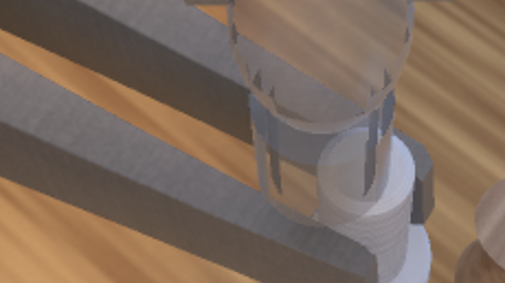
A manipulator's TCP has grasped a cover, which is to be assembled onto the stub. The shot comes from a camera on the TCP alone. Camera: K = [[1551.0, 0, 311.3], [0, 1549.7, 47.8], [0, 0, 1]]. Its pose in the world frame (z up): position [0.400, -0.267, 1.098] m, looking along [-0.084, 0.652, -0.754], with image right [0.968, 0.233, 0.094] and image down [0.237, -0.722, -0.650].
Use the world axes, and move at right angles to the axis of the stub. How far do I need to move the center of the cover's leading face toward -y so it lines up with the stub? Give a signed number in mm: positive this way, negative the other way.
-1.3
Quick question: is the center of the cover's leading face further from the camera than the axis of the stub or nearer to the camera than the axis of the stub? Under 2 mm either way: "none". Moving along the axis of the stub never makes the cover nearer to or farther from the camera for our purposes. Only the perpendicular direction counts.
none
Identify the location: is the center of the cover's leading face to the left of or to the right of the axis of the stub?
left
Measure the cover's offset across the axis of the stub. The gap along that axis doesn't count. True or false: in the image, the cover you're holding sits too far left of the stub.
True
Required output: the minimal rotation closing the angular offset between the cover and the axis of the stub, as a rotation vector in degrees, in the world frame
[0, 0, 0]
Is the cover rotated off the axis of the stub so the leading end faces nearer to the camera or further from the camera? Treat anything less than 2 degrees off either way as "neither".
neither
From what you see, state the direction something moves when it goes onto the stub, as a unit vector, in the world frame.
[0.06, 0.22, -0.97]
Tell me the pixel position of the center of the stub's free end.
(366, 166)
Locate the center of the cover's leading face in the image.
(323, 166)
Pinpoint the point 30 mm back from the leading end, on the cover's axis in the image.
(320, 39)
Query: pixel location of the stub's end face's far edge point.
(366, 131)
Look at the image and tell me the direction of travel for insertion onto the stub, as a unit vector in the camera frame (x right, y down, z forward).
[0.01, 0.49, 0.87]
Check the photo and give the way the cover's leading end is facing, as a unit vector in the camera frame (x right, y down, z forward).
[0.01, 0.49, 0.87]
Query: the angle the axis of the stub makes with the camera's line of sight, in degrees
25 degrees
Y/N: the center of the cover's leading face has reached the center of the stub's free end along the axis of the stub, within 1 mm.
yes
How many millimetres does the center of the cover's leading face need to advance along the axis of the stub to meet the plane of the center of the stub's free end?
0.4 mm
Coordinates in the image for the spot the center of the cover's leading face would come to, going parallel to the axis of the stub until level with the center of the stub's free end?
(323, 167)
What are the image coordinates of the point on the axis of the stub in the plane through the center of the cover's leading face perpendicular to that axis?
(366, 164)
